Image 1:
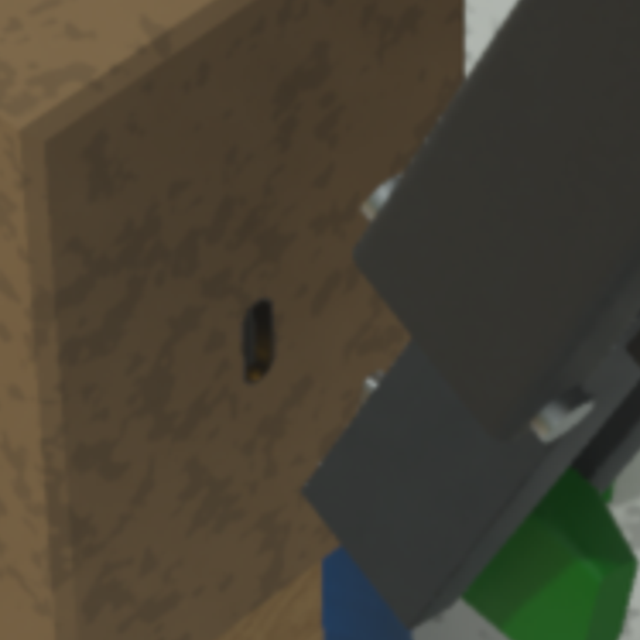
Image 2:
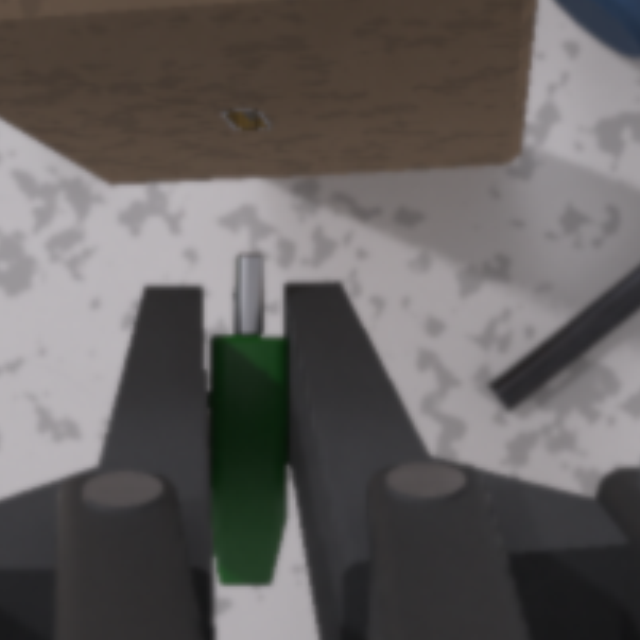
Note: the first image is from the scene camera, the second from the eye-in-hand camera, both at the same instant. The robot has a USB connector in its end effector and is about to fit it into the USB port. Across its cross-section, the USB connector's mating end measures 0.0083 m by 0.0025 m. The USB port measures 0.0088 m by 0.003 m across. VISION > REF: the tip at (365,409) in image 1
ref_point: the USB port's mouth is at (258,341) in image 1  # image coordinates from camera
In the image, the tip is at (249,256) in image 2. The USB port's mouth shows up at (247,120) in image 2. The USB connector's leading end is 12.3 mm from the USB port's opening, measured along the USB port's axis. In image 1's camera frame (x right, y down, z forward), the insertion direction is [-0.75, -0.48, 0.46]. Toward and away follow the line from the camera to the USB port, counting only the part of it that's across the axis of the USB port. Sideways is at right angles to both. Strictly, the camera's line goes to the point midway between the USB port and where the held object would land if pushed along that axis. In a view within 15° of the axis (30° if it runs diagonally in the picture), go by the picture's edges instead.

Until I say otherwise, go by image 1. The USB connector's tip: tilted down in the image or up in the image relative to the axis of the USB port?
up
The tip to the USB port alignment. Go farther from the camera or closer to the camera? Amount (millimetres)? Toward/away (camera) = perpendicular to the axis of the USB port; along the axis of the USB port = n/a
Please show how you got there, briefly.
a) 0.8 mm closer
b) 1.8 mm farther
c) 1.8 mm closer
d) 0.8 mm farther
Image 1: tip at (365,409), USB port at (258,341)
Image 2: tip at (249,256), USB port at (247,120)
Let g be the gap along the axis, d the offset away from image 1's camera, and s the offset downward in image 1
s ≈ -0.6 mm
In image 1 it looks 10.2 mm out along the axis: 0.86 g + 0.51 d = 10.2
In image 2 it looks -0.1 mm across the axis (right is positive): 0.67 d - 0.74 s = -0.1
Solving: g = 12.3 mm, d = -0.8 mm
=> d
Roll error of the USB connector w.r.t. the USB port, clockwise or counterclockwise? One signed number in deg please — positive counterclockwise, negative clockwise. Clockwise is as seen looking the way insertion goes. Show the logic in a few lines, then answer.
Across its tip, its midline runs from (354,415) to (377,404)
Matched to the USB port, that would run from (354,417) to (377,401)
So it's rolled about 11° clockwise
=> -11
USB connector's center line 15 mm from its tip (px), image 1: (494,515)
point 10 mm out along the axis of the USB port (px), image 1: (345,404)
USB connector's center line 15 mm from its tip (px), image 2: (246,428)
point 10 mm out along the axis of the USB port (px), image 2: (250,231)
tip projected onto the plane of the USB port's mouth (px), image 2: (245,117)
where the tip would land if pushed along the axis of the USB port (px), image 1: (258,331)
